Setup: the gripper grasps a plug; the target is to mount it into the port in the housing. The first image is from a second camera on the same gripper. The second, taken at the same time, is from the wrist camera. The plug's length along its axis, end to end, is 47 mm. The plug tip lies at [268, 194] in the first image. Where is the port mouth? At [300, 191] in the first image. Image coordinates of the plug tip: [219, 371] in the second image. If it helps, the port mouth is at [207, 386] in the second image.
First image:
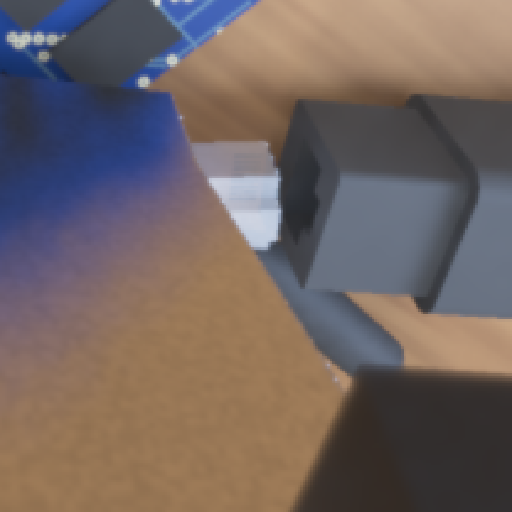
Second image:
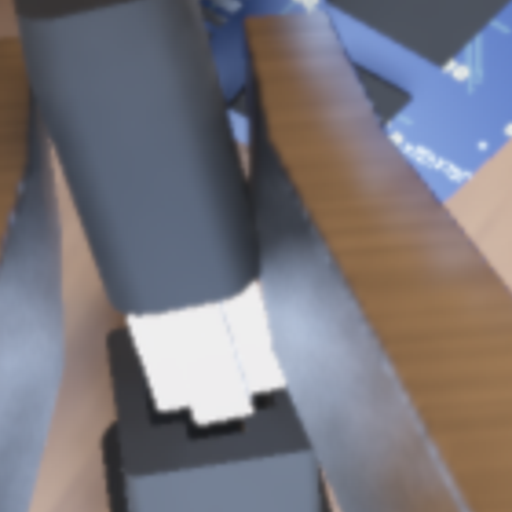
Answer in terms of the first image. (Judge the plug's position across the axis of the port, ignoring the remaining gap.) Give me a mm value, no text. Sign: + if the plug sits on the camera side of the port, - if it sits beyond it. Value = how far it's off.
2.8

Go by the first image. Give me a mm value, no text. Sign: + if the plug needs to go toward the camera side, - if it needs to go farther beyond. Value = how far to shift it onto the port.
-2.8

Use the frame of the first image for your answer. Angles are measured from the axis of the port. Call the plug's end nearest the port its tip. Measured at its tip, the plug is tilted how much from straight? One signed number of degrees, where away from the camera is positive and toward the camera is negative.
-7°

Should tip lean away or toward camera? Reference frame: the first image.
away

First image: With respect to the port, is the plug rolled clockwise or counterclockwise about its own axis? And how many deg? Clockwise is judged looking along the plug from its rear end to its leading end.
4° clockwise

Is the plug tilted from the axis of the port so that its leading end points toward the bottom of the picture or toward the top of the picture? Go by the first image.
up

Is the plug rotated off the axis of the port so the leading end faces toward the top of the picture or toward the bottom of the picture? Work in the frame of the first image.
up

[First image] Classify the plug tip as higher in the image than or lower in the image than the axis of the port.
lower
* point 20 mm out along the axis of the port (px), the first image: [147, 179]
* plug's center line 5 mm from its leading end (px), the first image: [228, 196]
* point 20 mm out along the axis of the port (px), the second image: [194, 237]
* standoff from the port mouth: 5.2 mm
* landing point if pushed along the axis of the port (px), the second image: [222, 407]
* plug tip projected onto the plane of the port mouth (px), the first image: [308, 197]
